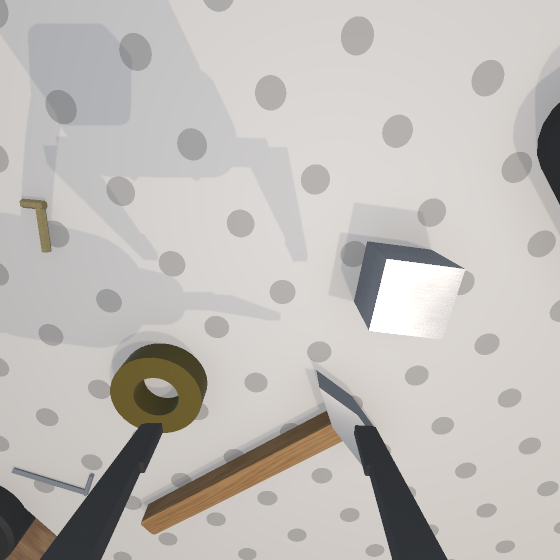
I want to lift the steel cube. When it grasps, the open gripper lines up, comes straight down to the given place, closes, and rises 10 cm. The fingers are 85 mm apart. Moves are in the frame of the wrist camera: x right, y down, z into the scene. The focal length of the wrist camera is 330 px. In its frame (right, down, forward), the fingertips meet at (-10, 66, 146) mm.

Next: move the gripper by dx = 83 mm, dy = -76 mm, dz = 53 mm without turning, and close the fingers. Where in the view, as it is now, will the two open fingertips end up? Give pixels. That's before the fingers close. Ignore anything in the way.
(331, 262) and (472, 263)

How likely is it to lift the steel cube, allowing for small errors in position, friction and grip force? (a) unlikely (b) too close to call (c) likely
c

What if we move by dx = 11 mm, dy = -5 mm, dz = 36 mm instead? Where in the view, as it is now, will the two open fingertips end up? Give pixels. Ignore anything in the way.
(205, 389) and (358, 391)

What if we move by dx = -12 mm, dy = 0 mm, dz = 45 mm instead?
(170, 392) and (316, 393)
